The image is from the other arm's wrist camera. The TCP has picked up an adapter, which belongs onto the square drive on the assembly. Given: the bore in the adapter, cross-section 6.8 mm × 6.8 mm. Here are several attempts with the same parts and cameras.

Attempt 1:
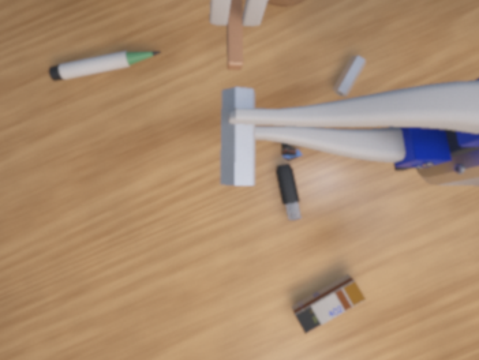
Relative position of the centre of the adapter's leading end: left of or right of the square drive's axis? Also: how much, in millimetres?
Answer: 1.4 mm right

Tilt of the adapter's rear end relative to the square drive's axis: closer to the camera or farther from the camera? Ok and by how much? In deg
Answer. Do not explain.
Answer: 8° farther

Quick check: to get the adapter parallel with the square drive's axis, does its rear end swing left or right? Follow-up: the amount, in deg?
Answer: 1° right

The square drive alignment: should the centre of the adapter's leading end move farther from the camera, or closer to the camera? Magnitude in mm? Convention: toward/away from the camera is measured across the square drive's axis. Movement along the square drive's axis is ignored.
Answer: 3.4 mm closer

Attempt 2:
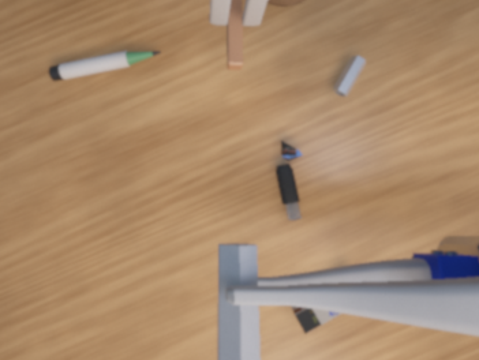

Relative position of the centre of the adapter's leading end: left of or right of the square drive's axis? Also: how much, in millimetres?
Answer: 0.0 mm

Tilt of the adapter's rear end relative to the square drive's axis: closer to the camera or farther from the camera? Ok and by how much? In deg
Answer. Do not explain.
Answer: 0°

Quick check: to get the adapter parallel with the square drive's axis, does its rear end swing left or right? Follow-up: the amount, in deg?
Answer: 0°

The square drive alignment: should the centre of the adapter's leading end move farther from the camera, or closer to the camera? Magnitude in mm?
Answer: 0.0 mm

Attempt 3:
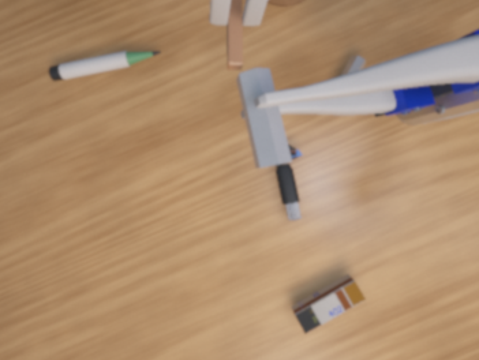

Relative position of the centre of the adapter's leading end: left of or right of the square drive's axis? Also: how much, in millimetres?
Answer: 7.2 mm right

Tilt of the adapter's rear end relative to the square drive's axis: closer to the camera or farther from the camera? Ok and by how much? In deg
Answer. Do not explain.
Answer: 9° farther

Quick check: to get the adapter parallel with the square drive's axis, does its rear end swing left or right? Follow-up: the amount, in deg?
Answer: 11° left

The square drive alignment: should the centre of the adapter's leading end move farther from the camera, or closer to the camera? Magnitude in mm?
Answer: 0.9 mm closer

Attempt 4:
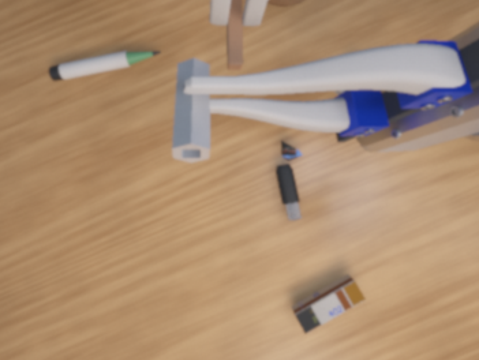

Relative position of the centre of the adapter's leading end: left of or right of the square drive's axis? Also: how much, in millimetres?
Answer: 17.2 mm left

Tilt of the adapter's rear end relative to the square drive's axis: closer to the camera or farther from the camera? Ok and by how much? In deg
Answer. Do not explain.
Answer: 14° closer

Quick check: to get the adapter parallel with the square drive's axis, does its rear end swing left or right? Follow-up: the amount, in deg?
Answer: 1° left

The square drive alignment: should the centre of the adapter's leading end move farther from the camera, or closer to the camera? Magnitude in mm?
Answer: 1.5 mm farther

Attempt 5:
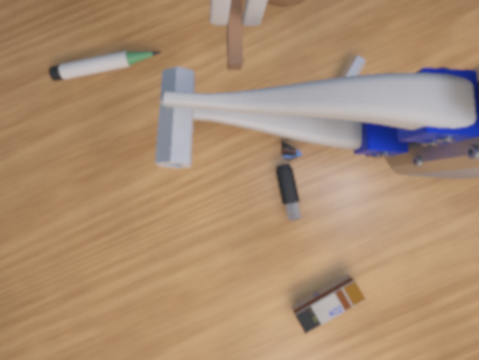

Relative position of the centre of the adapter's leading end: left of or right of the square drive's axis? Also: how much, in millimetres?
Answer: 23.4 mm left

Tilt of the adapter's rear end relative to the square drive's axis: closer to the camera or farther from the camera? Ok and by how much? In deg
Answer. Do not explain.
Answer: 1° farther

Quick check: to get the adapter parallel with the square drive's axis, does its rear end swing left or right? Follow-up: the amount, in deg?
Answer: 1° right

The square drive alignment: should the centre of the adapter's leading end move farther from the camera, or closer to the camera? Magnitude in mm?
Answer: 2.0 mm closer
